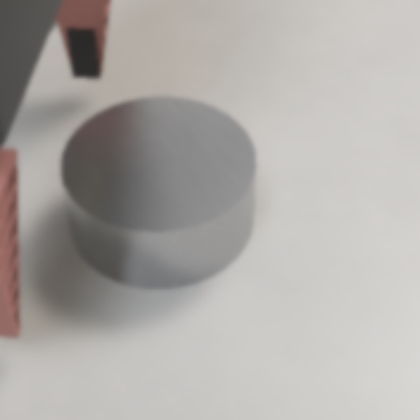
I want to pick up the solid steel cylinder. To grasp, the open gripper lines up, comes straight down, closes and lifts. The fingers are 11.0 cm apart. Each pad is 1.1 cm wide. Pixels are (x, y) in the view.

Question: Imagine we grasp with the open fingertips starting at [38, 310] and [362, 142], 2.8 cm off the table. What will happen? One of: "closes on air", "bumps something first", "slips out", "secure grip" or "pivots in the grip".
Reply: closes on air
